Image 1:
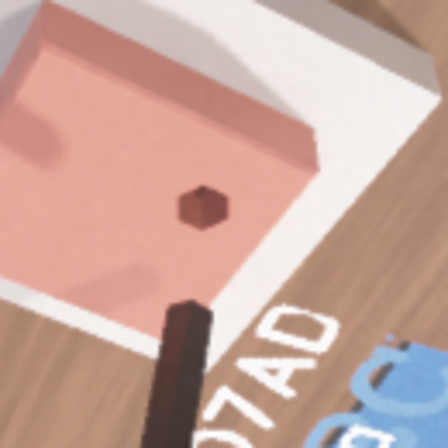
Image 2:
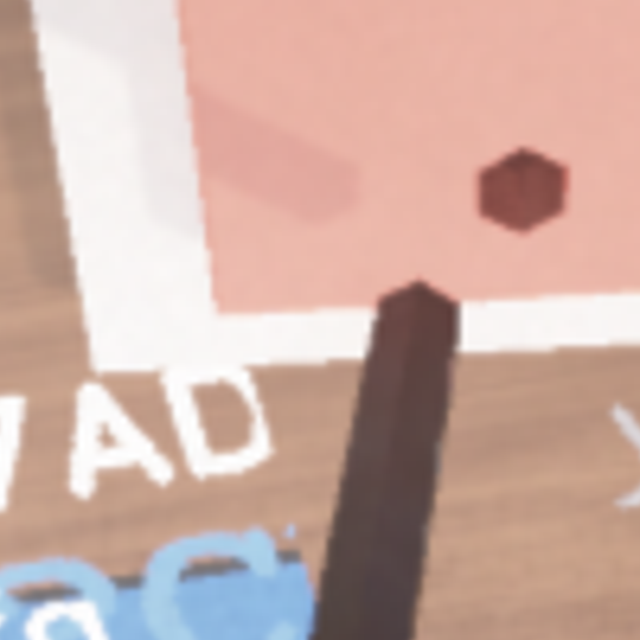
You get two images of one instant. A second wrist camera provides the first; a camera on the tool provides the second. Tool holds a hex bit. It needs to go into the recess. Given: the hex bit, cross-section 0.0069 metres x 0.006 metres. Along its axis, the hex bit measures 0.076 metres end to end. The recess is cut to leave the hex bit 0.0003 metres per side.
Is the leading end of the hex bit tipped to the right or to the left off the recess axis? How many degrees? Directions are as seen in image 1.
8° right
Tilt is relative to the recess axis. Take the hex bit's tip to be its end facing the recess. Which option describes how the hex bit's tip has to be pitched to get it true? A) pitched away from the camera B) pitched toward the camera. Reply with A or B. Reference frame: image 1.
A
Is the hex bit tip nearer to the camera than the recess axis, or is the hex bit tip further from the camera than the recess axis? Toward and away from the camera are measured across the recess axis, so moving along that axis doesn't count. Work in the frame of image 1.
further
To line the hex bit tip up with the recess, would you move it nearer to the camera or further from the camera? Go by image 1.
nearer
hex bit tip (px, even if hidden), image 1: [190, 315]
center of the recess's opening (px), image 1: [202, 208]
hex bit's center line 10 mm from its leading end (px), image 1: [179, 374]
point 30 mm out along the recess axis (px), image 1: [209, 380]
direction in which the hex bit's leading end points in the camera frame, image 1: [0.17, -0.78, 0.60]
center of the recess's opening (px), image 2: [522, 191]
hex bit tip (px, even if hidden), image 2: [419, 318]
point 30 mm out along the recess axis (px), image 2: [546, 457]
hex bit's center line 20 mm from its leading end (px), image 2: [390, 479]
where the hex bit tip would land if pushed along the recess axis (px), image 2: [415, 228]
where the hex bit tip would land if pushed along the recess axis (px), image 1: [188, 257]
